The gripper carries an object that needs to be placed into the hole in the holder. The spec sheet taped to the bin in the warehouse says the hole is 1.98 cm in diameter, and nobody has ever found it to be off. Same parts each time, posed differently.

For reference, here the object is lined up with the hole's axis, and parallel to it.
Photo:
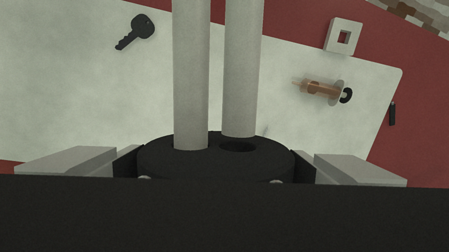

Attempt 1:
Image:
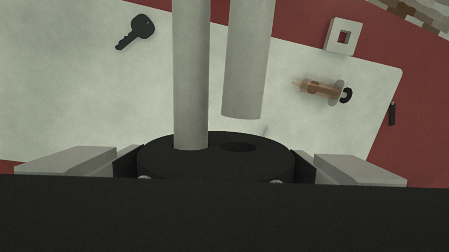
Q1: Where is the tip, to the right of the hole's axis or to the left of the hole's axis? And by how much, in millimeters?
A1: Right, 0.7 mm

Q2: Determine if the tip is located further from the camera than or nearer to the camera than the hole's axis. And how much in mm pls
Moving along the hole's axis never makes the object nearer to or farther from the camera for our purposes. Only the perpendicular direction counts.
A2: Nearer, 13.0 mm

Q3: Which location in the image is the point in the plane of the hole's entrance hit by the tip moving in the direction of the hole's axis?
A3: x=238, y=153

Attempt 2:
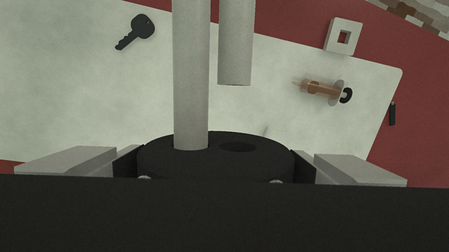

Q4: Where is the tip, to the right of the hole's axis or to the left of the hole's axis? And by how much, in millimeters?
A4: Left, 3.5 mm

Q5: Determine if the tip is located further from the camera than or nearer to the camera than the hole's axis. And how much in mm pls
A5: Further, 5.4 mm

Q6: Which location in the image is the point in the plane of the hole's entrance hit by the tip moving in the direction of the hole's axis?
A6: x=231, y=142

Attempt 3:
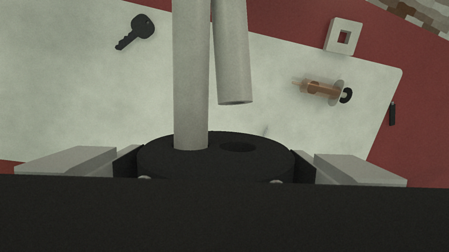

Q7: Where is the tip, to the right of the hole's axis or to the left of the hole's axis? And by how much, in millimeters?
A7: Left, 2.2 mm

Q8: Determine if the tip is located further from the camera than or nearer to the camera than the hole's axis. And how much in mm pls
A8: Nearer, 1.0 mm

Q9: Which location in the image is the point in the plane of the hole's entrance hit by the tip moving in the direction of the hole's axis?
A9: x=233, y=146
